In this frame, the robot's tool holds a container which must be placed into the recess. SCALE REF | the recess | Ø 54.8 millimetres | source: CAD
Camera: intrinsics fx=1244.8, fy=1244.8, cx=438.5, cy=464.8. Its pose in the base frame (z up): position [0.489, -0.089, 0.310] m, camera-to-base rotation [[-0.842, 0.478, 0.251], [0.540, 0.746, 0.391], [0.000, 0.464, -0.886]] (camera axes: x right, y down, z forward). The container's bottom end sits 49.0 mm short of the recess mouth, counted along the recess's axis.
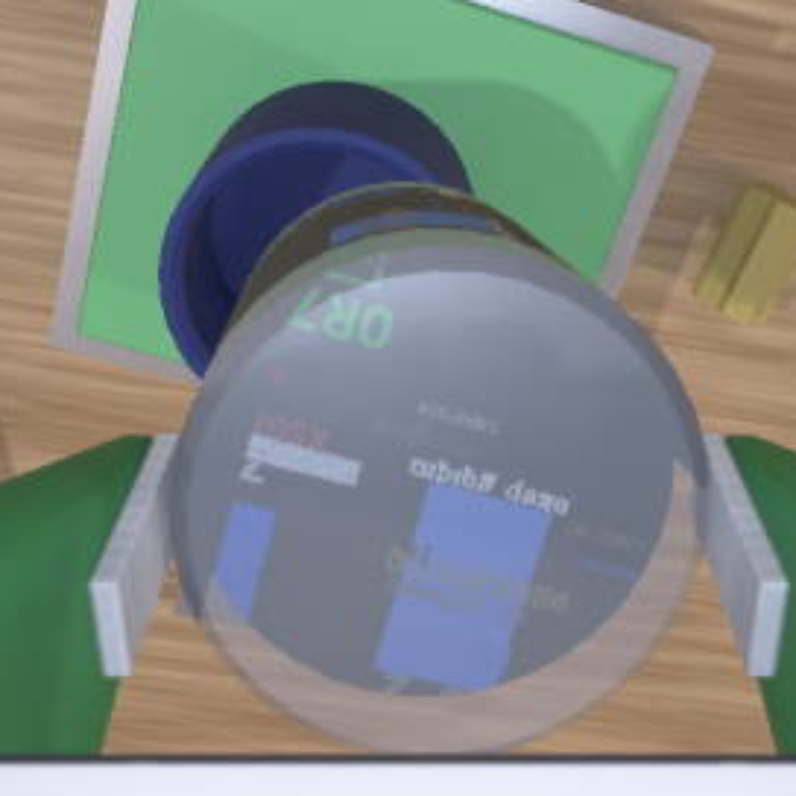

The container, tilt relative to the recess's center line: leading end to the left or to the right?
left
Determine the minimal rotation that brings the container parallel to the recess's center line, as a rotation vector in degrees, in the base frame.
[-6, 9, 0]
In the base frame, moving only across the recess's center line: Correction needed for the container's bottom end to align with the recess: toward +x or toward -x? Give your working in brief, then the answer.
Move to the right ≈ -16.0 mm, along [-0.73, 0.68, 0.00]
Move further from the camera ≈ 10.4 mm, along [0.68, 0.73, 0.00]
x: -16.0 × -0.73 + 10.4 × 0.68 = 18.8 mm
Final answer: +x
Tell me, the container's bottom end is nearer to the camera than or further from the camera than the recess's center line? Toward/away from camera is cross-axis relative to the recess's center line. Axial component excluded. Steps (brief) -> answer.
Leading end at (403, 352), recess at (320, 291)
Gap along the axis ≈ 49.0 mm
Pushed straight in, it lands at (410, 255)
Its miss has a component of 50.7 px nearer to the camera
Scale that way ≈ 4.9 px/mm
Offset = 50.7 / 4.9 = 10.3 mm
Final answer: nearer
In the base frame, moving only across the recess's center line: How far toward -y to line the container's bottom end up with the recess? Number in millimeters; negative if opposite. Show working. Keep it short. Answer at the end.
Move to the right ≈ -16.0 mm, along [-0.73, 0.68, 0.00]
Move further from the camera ≈ 10.4 mm, along [0.68, 0.73, 0.00]
y: -16.0 × 0.68 + 10.4 × 0.73 = -3.3 mm
Final answer: 3.3
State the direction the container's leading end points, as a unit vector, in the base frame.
[0.16, 0.11, -0.98]
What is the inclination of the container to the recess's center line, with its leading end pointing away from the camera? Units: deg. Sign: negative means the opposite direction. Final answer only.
11
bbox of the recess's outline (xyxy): [181, 152, 459, 416]
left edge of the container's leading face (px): (248, 328)
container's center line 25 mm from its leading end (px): (412, 390)
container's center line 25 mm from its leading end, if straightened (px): (399, 420)
